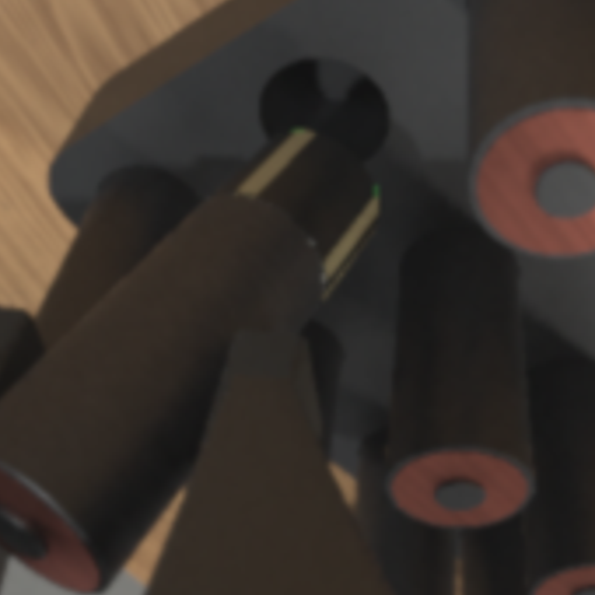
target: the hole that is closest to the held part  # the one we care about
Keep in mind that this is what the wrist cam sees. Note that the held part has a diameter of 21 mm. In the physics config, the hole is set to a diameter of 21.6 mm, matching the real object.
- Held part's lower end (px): [316, 190]
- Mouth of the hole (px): [324, 116]
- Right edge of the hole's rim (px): [389, 131]
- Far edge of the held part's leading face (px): [305, 241]
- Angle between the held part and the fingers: 17 deg
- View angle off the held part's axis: 42 deg
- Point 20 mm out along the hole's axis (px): [306, 191]
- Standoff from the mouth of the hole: 13.2 mm
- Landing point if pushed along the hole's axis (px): [327, 142]
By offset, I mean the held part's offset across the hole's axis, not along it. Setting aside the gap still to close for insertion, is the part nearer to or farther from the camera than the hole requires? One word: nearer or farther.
farther
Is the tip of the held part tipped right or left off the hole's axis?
Right
